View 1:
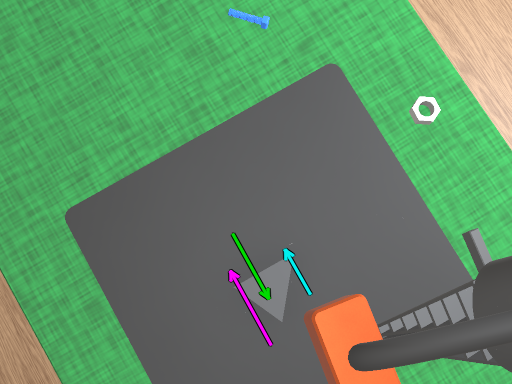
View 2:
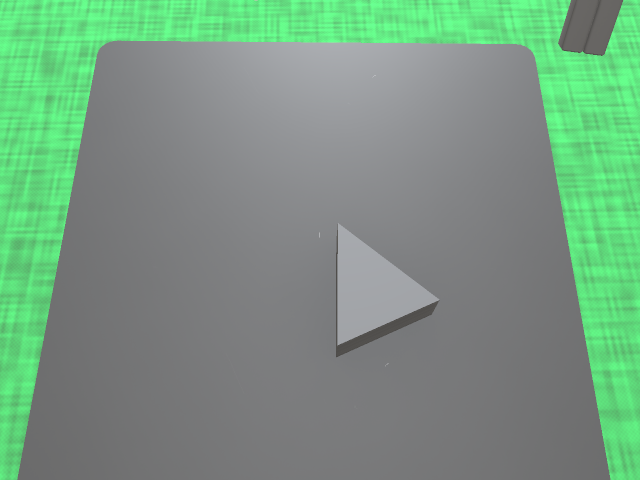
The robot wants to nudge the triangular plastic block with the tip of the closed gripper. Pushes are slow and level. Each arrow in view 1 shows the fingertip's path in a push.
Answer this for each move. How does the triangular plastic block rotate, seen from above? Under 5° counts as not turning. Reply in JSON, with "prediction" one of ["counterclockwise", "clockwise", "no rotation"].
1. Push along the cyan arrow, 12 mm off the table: {"prediction": "counterclockwise"}
